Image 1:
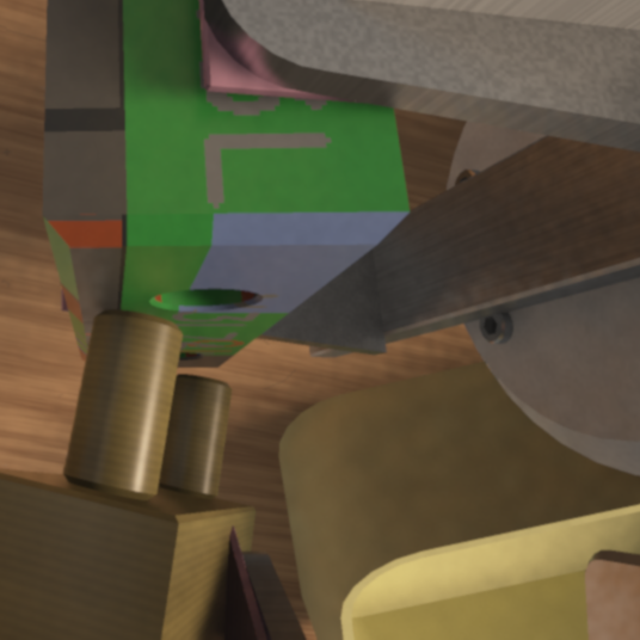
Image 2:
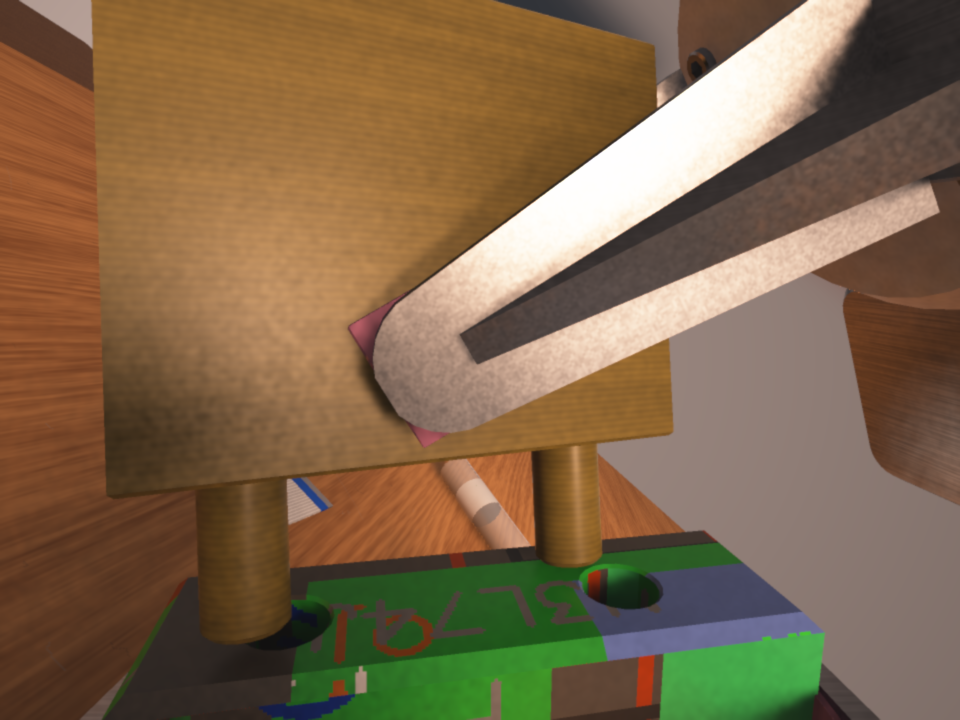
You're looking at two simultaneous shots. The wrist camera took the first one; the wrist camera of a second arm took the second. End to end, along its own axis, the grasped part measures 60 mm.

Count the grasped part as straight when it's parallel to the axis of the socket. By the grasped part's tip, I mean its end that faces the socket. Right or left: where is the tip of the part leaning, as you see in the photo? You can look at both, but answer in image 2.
right

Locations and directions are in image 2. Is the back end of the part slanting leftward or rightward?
It slants leftward.

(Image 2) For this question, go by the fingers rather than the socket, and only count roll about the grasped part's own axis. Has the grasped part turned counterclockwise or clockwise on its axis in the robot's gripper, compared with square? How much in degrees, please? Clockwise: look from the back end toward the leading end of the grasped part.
counterclockwise, 16 degrees

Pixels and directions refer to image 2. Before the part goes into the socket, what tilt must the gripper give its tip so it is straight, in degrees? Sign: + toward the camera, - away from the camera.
-12°

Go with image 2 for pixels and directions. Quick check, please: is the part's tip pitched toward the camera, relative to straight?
Yes

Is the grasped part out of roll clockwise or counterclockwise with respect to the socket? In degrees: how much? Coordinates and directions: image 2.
counterclockwise, 16 degrees

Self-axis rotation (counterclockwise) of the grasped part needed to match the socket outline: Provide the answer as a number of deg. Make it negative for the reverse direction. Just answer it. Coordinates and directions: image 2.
-16
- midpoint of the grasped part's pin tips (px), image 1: (177, 355)
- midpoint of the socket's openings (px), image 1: (183, 335)
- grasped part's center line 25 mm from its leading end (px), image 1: (136, 603)
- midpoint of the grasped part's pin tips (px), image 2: (428, 588)
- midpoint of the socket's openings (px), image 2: (462, 601)
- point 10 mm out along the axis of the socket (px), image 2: (461, 514)
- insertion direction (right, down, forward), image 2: [0.00, 0.98, 0.18]
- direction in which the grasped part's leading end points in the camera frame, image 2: [0.04, 1.00, -0.02]
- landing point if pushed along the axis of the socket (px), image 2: (428, 603)
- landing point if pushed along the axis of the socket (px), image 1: (176, 340)

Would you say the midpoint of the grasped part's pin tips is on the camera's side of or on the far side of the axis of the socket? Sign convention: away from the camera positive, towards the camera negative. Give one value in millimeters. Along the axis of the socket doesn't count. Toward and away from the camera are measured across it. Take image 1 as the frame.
+3.5

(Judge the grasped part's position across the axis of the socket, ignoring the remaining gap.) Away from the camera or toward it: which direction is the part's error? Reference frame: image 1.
Away from the camera.
